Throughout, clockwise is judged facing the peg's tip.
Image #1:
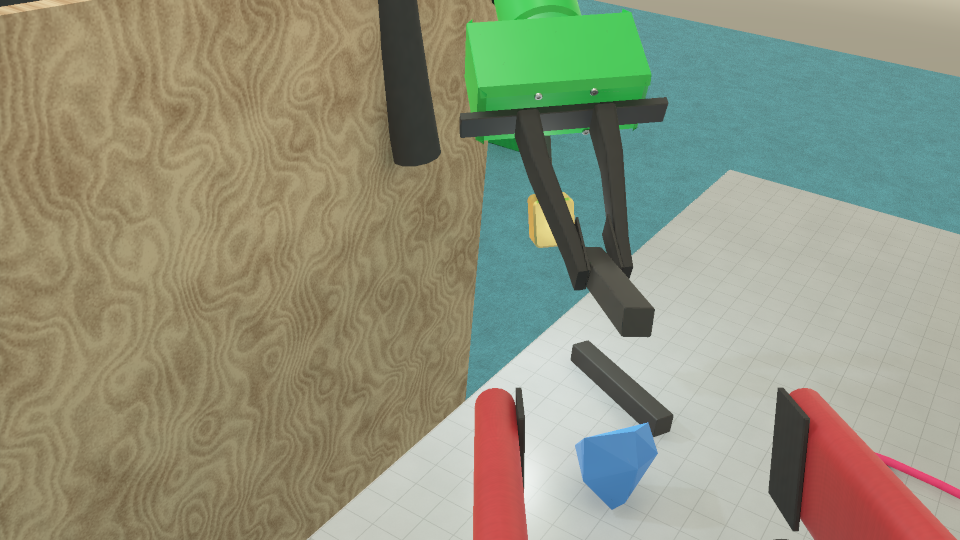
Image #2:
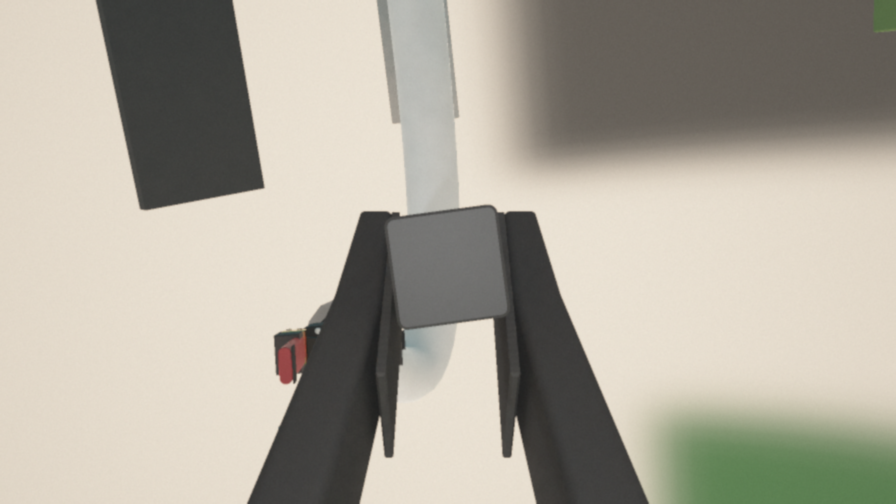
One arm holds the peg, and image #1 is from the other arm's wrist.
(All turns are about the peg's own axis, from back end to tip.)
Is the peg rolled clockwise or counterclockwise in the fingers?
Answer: Clockwise
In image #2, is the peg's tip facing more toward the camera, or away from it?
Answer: Away
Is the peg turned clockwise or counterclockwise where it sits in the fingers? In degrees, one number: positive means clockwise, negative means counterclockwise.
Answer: 8
